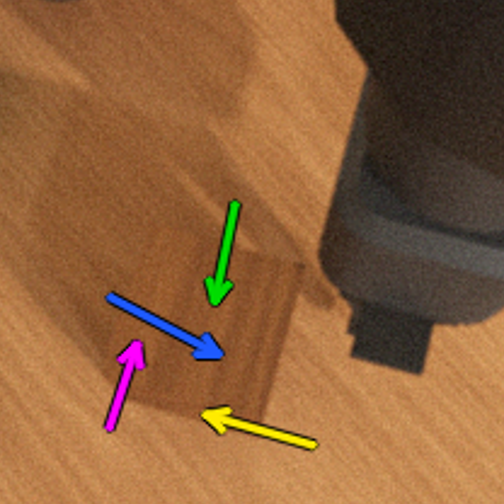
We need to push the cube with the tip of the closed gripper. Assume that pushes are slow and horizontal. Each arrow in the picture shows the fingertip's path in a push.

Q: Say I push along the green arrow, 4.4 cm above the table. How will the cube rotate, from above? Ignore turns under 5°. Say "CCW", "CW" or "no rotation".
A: no rotation

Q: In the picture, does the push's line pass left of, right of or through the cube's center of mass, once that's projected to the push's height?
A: Through it

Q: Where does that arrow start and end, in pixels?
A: From (235, 204) to (214, 301)
